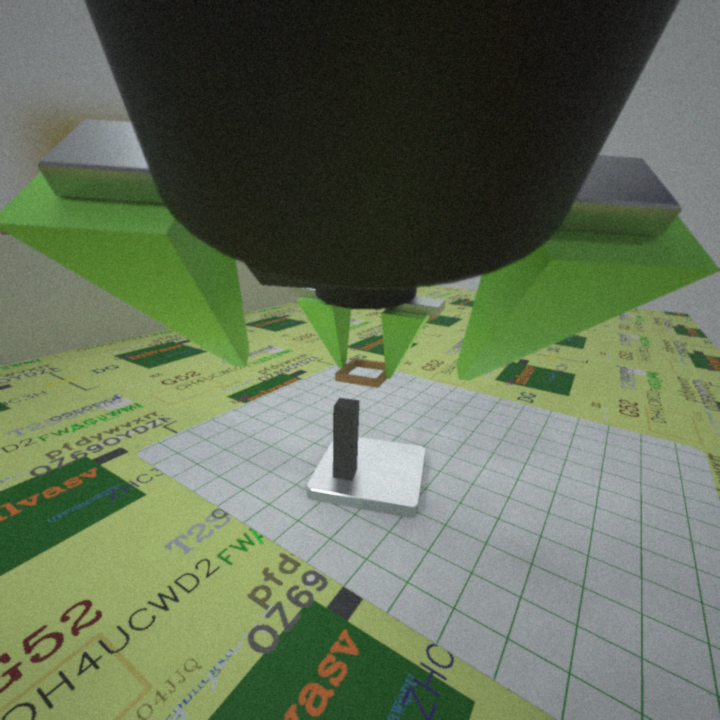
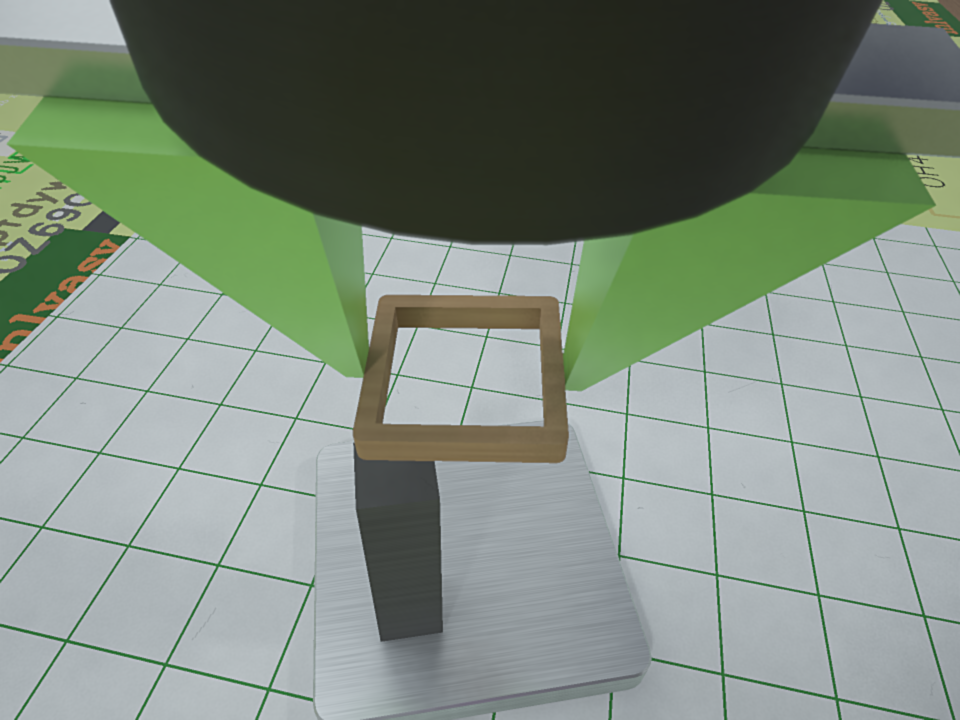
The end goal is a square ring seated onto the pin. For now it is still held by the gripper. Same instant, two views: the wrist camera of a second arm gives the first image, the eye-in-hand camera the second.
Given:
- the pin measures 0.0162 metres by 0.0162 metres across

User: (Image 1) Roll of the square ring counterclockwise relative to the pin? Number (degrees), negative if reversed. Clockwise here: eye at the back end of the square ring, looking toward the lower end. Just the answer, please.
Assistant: -11
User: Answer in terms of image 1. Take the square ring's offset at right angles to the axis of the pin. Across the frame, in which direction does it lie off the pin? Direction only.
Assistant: right
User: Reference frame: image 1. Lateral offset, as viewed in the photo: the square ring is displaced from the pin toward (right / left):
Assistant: Right
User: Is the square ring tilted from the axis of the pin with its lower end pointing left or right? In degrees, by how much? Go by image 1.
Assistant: Right, 3°
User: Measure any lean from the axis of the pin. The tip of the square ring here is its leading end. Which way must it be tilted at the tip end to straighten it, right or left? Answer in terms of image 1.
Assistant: left
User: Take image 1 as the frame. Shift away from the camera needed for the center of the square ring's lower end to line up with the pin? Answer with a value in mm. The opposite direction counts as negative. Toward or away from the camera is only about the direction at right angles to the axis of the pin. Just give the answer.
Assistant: 4
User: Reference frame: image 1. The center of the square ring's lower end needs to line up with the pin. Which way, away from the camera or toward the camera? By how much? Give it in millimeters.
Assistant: Away, 4 mm
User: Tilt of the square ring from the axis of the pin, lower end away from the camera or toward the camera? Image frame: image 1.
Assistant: Away
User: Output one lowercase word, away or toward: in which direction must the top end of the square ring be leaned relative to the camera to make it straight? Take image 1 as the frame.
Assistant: away
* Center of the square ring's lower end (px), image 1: [365, 375]
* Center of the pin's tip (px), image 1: [346, 403]
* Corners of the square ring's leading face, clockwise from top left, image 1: [334, 381], [354, 364], [395, 370], [378, 388]
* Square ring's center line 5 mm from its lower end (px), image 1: [365, 369]
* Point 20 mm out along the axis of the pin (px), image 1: [347, 378]
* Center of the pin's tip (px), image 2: [395, 469]
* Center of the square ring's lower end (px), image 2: [465, 382]
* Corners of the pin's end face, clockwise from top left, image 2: [353, 442], [430, 434], [440, 498], [355, 509]
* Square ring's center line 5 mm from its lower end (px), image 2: [464, 363]
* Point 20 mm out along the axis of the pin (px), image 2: [388, 403]
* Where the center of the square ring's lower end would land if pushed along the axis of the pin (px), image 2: [463, 463]
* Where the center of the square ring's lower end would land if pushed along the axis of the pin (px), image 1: [364, 405]
